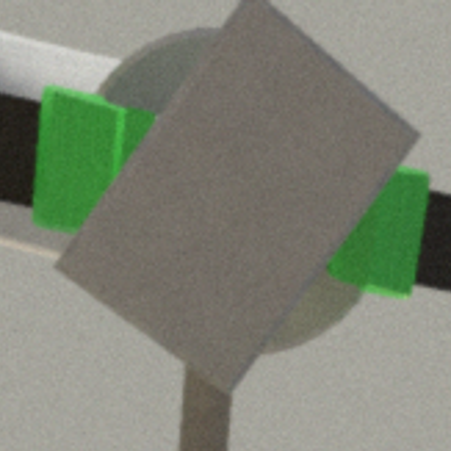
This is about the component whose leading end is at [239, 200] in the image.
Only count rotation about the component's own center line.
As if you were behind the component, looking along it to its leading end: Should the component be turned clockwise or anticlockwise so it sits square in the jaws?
clockwise
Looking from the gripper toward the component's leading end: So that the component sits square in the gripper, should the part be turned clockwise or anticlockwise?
clockwise
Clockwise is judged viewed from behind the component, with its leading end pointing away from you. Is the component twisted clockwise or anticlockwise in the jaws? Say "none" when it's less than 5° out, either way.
anticlockwise
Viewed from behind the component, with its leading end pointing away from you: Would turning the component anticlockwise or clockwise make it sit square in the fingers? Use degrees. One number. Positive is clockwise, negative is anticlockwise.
+28
